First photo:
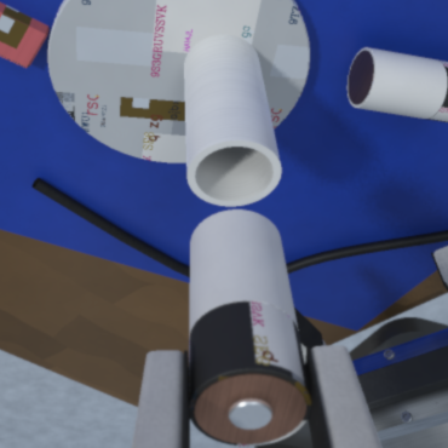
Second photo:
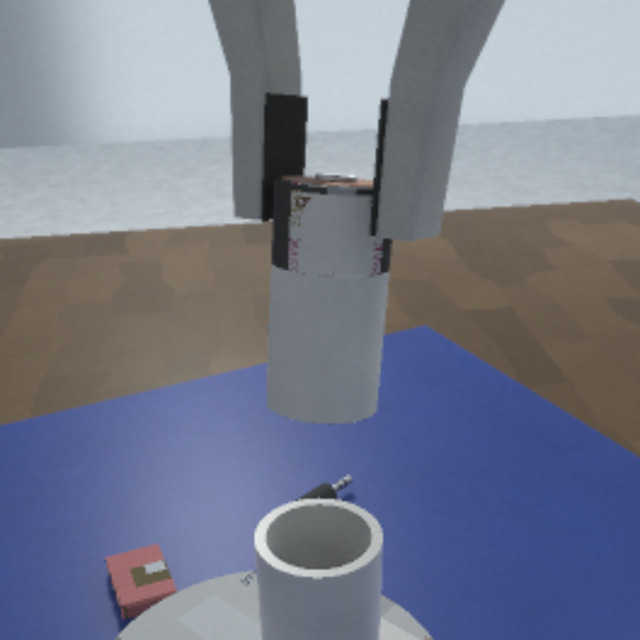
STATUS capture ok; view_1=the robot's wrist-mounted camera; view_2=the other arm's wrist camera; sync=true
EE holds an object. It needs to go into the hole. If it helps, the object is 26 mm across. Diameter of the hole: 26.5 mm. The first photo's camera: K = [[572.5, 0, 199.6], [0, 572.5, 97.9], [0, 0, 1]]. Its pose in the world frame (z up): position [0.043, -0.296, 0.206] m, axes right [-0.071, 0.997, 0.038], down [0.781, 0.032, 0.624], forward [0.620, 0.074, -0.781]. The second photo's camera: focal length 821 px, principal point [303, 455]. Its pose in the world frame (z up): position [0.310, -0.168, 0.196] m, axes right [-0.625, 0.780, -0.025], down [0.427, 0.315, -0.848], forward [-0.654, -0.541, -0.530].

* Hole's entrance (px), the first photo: [234, 175]
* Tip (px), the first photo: [235, 244]
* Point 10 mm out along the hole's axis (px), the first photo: [236, 197]
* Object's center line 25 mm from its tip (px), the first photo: [241, 314]
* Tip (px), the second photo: [321, 405]
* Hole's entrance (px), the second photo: [318, 535]
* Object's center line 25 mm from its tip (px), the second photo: [328, 299]
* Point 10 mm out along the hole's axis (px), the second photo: [317, 502]
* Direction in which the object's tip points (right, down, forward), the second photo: [-0.05, 0.92, 0.38]
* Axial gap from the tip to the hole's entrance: 33.0 mm
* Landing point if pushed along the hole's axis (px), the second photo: [322, 519]
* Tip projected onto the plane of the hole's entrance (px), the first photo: [226, 162]
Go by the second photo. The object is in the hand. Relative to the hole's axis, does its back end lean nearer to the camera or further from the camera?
Further
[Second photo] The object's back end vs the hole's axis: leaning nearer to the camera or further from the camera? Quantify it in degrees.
Further, 10°
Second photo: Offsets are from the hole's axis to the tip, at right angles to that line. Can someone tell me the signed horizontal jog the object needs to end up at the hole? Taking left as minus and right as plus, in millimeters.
-1.2 mm
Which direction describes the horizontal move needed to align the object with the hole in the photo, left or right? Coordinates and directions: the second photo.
Left
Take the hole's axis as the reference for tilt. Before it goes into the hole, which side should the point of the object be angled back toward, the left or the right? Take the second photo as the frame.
It should be angled back toward the right.
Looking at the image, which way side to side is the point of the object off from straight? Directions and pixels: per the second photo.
Left
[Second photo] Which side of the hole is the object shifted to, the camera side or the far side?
The far side, 6.5 mm.
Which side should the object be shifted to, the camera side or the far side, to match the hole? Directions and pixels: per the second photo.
The camera side, 6.5 mm.
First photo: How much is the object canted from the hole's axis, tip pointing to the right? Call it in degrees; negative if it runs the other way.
1
